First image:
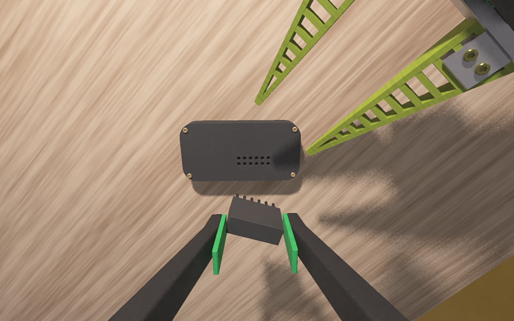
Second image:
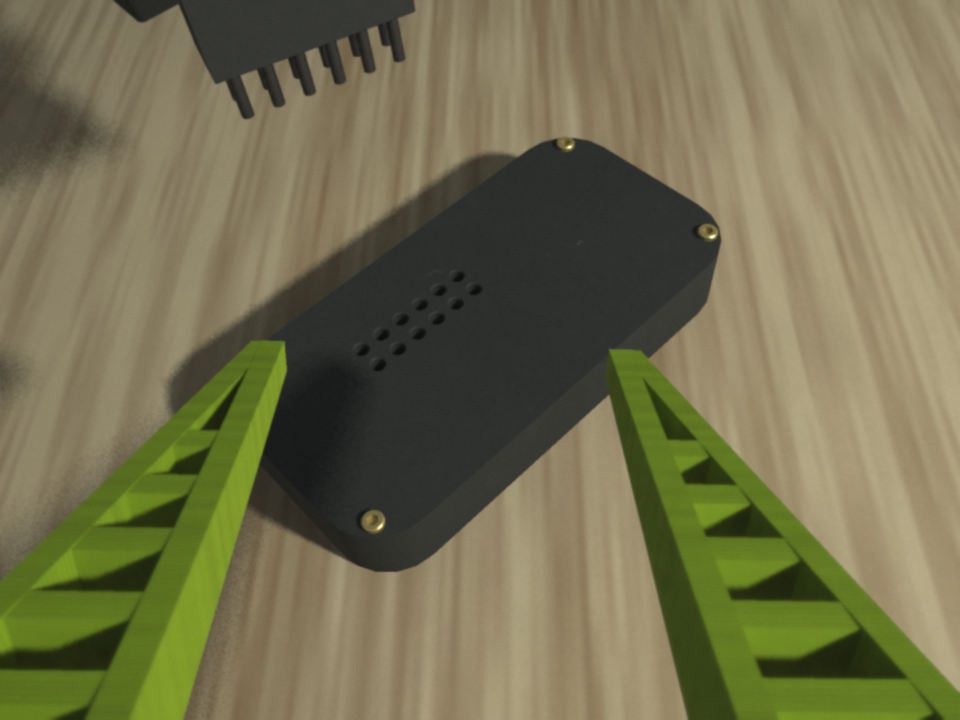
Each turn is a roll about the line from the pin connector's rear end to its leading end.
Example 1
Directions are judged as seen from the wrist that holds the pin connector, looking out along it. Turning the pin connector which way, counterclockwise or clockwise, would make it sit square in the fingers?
Counterclockwise
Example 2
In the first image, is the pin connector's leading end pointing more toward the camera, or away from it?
Away
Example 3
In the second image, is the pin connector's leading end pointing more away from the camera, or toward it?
Away
